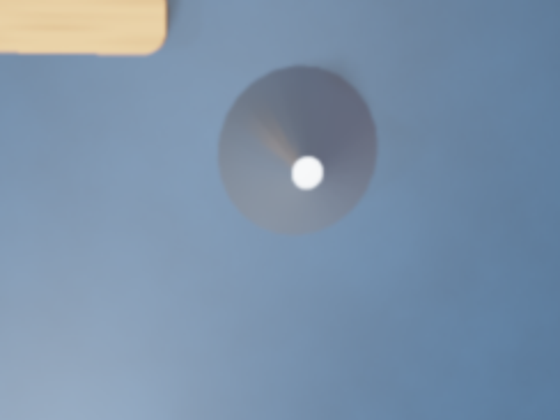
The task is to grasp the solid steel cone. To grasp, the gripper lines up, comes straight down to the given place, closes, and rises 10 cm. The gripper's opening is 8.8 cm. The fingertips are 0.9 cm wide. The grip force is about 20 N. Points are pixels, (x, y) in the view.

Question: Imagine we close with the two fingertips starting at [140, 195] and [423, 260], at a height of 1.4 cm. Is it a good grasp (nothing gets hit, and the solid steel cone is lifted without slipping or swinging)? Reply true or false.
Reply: false
